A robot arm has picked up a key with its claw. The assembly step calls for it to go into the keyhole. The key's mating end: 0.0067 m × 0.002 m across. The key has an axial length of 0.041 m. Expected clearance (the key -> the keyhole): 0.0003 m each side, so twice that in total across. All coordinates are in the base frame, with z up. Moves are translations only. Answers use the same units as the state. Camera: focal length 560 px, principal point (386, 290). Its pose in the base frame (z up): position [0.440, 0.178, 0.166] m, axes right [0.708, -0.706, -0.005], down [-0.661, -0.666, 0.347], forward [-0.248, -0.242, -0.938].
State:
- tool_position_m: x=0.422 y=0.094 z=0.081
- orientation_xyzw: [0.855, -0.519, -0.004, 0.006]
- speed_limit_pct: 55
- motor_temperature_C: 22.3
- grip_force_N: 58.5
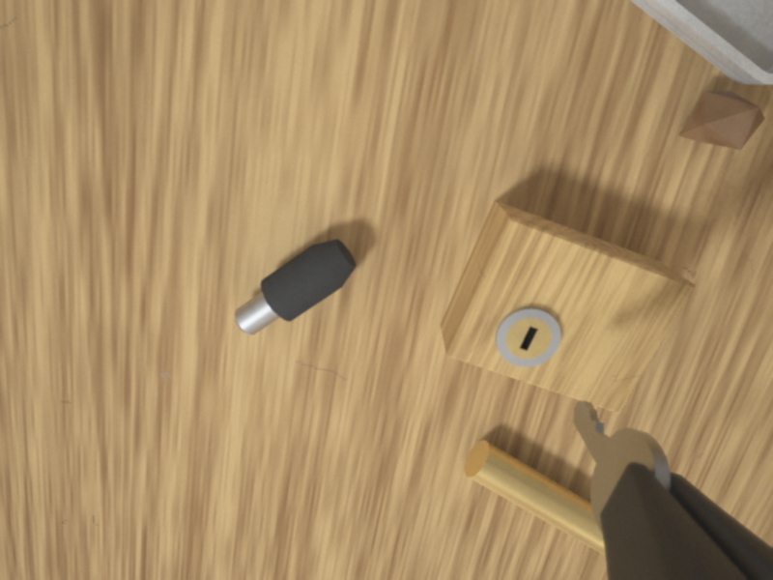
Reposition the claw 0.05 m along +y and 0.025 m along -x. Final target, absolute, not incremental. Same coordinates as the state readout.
x=0.397 y=0.144 z=0.081
